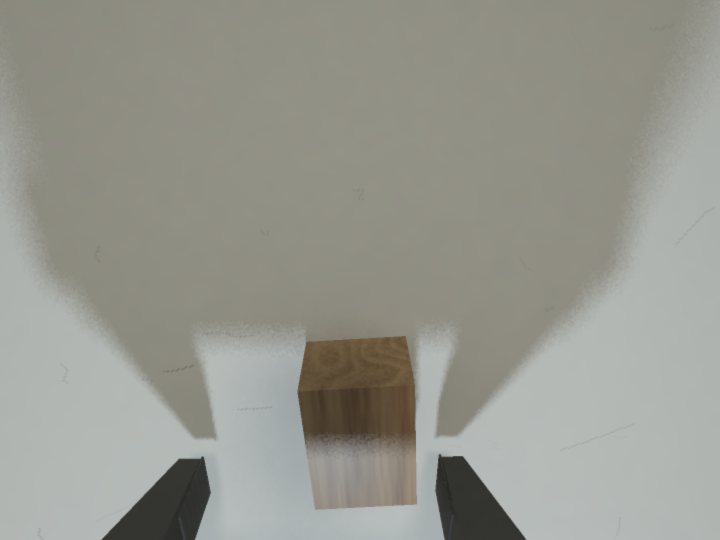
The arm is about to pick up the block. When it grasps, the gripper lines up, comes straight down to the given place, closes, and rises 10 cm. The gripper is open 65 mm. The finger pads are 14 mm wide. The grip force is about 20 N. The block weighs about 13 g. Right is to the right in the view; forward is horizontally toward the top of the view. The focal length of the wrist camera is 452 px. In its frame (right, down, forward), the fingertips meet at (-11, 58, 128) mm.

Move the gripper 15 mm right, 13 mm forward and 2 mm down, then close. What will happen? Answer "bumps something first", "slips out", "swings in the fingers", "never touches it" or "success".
success

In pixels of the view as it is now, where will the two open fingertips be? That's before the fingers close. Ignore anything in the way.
(257, 434) and (492, 432)

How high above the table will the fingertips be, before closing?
9 mm
